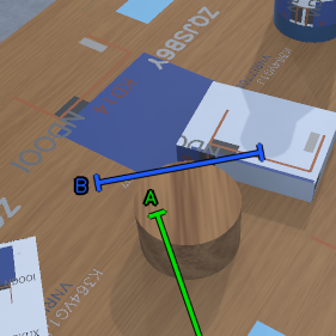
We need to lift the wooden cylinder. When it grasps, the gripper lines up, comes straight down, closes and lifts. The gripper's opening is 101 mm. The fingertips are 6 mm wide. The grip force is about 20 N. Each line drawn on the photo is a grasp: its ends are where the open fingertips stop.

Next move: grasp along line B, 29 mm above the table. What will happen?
A finger catches its edge, and pushes it aside.
